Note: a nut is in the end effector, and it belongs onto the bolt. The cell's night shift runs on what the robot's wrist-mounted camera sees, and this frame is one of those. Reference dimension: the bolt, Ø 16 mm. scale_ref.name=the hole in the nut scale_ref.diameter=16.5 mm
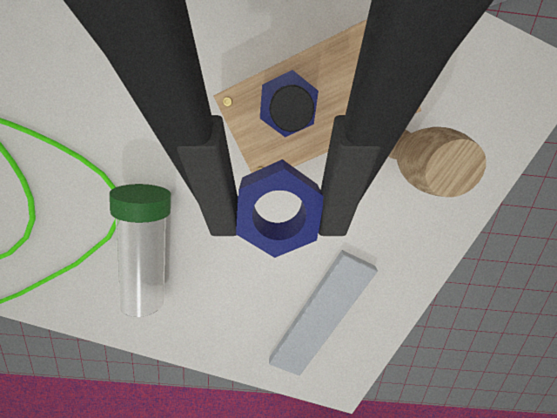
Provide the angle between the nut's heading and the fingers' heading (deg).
55°
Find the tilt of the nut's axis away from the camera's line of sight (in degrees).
20°
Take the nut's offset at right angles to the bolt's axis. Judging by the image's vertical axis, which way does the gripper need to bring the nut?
Up
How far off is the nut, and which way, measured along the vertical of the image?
29.6 mm toward the bottom
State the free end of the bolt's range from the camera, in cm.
10.9 cm
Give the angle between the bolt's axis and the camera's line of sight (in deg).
4°
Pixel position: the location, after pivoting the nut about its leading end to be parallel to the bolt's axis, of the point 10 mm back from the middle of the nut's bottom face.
[277, 211]
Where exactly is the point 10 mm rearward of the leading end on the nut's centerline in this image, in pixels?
[278, 211]
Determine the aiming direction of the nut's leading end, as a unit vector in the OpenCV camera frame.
[-0.04, -0.37, 0.93]
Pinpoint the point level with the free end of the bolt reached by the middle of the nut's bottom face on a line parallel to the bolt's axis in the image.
[277, 191]
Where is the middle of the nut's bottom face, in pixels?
[277, 200]
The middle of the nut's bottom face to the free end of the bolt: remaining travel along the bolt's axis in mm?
Unclear from nearly end-on: about 3 to 15 mm. A side view would help.
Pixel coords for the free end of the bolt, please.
[291, 109]
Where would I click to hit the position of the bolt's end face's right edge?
[312, 109]
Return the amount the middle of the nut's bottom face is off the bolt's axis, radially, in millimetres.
30.0 mm
